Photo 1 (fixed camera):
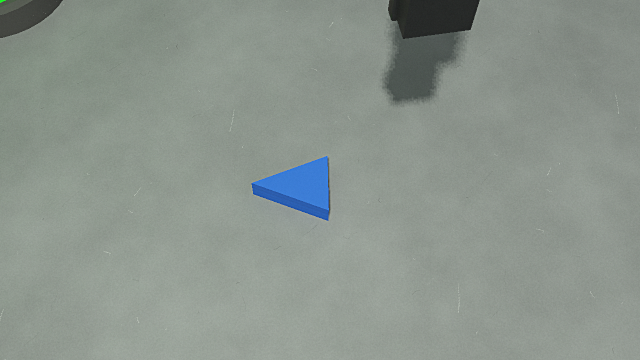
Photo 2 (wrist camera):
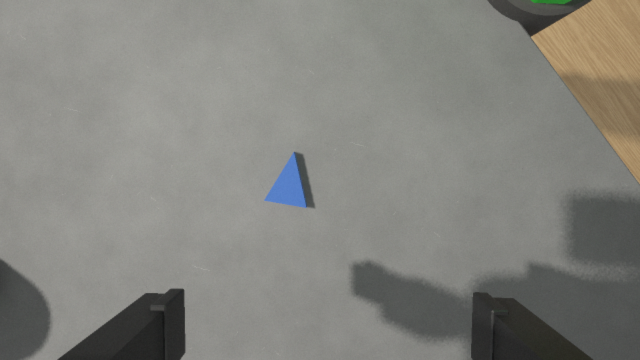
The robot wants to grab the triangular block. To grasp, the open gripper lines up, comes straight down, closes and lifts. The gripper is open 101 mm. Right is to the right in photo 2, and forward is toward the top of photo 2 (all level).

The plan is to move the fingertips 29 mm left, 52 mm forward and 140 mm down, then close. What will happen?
A finger catches its edge, and pushes it aside.

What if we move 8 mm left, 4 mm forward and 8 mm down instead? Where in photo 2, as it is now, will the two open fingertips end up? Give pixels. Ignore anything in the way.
(172, 301) and (440, 304)

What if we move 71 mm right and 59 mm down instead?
(367, 271) and (569, 273)

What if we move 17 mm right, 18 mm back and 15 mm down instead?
(243, 347) and (500, 352)

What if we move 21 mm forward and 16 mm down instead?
(199, 252) and (457, 255)

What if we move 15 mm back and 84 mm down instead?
(240, 282) and (415, 284)

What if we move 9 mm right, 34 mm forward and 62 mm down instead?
(246, 203) and (444, 204)
